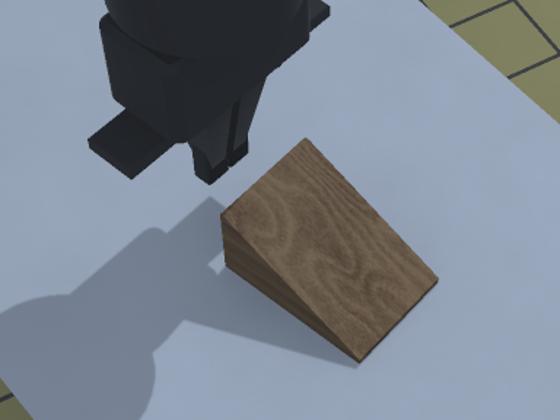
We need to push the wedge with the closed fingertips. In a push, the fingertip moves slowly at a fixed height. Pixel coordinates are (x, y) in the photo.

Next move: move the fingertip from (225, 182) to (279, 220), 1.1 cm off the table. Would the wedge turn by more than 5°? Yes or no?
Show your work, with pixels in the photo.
In the photo, it goes mostly right.
The center of mass is at (313, 243).
The push's line passes through the center of mass.
Pushing right, through the center of mass, slides it with almost no turn.
Answer: No
